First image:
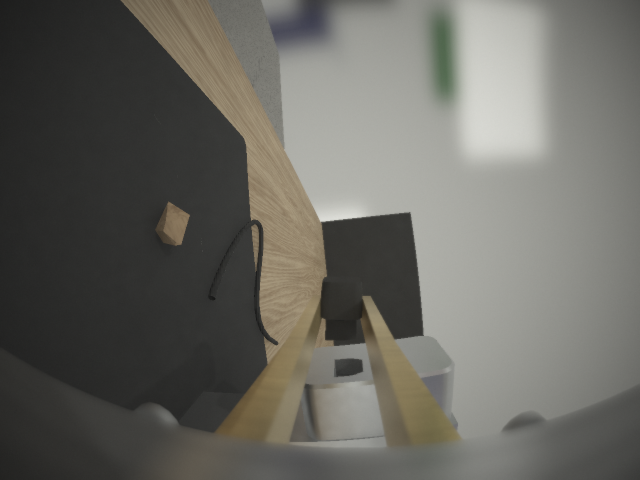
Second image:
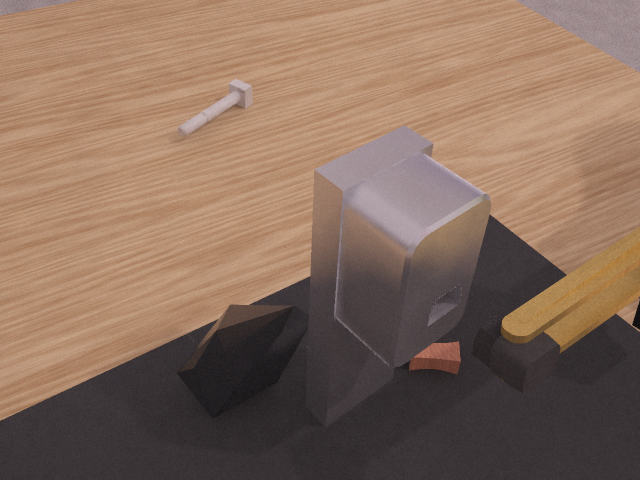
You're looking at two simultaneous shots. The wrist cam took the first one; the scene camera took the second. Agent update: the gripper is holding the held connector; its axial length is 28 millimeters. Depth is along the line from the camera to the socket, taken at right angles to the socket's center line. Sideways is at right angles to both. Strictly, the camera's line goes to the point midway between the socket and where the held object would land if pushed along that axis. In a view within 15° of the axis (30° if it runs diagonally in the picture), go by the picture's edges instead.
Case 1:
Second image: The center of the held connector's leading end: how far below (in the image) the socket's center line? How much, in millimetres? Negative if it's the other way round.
-2.2
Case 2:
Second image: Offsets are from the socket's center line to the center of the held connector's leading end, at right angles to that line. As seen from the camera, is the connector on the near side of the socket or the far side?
far
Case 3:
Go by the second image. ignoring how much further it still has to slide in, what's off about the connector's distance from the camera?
it's too far
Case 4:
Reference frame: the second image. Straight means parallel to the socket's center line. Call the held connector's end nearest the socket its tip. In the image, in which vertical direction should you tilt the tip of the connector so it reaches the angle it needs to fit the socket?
Up
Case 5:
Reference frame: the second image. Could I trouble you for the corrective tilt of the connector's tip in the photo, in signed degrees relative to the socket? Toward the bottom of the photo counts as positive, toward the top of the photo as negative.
-2°
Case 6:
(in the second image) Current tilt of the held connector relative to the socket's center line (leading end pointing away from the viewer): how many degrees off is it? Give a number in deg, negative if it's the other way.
7
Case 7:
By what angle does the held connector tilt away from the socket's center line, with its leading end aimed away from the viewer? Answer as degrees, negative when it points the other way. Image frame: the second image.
7
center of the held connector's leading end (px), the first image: (340, 334)
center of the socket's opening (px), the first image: (348, 366)
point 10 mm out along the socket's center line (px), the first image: (346, 350)
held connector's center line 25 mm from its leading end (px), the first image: (341, 284)
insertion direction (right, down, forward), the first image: [0.11, 0.99, 0.05]
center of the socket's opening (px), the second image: (445, 304)
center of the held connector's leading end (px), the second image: (489, 331)
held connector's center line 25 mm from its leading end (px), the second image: (536, 365)
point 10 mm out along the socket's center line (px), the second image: (463, 317)
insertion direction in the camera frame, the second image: [-0.65, -0.54, 0.54]
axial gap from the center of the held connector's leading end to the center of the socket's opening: 21.0 mm
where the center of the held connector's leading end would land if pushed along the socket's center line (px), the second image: (451, 302)
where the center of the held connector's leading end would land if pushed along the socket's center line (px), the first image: (344, 371)
